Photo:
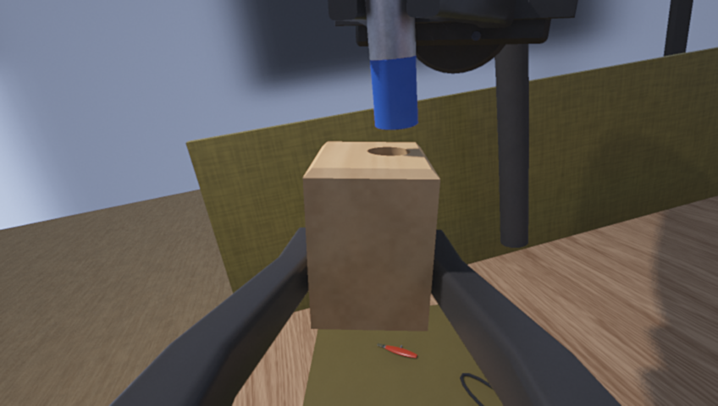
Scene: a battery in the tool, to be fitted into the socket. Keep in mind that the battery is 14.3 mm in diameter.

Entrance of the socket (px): (388, 151)
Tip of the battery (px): (396, 125)
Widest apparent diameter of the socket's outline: 43 px
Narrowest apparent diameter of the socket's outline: 9 px
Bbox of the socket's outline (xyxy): [367, 146, 410, 155]
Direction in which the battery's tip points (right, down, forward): [0.10, 0.90, 0.43]
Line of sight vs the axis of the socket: 78°
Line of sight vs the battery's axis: 77°
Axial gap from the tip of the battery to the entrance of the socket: 9.0 mm
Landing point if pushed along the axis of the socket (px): (395, 151)

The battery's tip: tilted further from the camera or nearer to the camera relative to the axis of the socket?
Further

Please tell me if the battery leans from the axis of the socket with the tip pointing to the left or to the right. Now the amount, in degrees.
5° right

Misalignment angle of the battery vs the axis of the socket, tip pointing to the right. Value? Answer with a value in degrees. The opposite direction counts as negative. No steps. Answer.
+5
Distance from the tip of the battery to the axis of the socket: 2.4 mm
